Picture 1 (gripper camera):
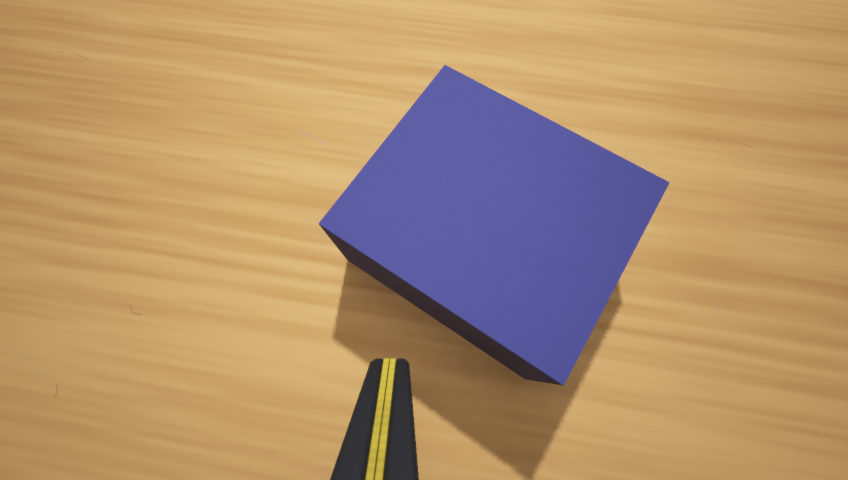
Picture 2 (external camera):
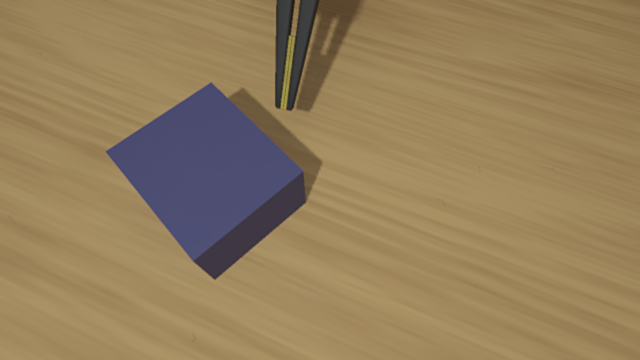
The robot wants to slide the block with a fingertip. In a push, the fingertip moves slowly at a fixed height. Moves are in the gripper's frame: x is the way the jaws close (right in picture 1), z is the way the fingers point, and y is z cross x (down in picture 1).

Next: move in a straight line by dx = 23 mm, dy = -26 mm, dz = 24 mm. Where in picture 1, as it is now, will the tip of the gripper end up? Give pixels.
[475, 233]

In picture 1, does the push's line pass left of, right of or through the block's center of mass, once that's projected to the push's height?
Through it

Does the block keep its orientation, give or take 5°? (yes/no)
yes
